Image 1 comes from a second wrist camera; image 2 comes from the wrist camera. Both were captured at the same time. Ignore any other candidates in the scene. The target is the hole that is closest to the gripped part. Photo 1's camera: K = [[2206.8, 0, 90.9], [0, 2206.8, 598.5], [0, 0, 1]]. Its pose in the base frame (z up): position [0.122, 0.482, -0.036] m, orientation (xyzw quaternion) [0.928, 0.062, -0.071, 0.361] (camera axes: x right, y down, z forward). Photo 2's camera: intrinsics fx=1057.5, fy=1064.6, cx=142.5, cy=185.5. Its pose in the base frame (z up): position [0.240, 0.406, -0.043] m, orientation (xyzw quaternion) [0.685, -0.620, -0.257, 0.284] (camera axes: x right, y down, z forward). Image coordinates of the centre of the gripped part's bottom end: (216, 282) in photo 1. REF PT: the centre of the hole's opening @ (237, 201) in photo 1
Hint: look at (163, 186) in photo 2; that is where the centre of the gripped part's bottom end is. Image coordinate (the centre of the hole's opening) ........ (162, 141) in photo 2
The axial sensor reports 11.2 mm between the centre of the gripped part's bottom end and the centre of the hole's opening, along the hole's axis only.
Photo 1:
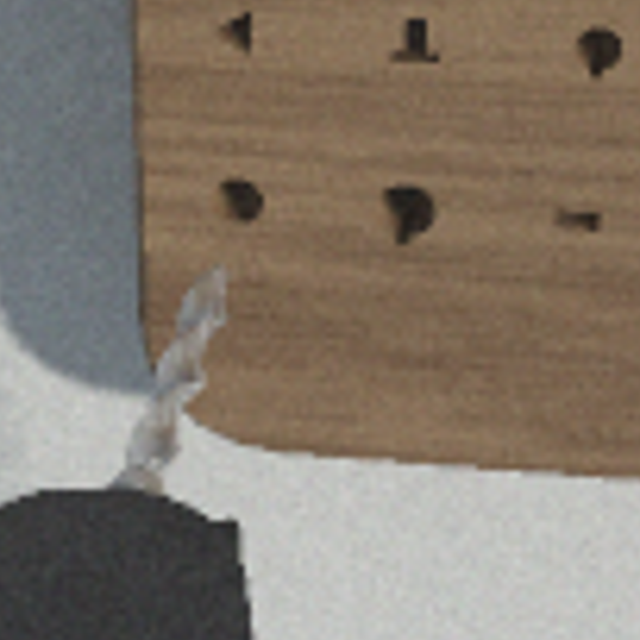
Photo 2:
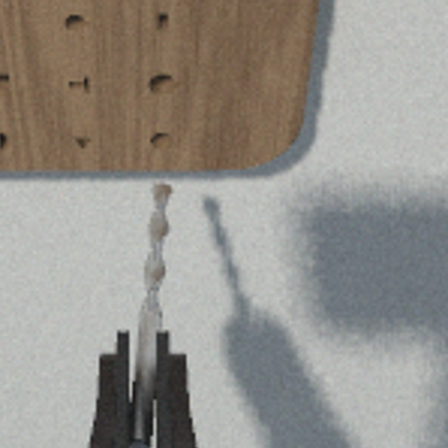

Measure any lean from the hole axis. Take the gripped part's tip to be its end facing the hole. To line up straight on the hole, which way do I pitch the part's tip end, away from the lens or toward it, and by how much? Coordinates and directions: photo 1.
Toward the lens, 4°
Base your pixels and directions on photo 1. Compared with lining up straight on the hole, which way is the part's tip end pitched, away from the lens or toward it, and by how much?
Away from the lens, 4°
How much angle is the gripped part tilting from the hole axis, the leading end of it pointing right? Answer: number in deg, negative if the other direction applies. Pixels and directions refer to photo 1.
3
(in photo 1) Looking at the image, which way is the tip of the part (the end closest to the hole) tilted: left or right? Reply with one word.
right
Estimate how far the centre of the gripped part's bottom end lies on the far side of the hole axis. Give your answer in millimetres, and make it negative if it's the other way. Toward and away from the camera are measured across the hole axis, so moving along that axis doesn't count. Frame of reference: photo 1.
0.0
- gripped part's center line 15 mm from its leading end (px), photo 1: (176, 388)
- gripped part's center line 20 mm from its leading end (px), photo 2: (154, 280)
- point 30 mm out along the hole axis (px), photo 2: (164, 270)
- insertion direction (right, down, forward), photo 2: [0.00, -0.71, 0.71]
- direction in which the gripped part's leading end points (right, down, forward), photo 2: [0.08, -0.74, 0.67]
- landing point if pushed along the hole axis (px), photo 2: (162, 141)
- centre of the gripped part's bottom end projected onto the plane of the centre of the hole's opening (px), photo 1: (235, 201)
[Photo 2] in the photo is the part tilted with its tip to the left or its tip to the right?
right
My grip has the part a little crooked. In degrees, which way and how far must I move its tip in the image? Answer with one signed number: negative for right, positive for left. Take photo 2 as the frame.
5°
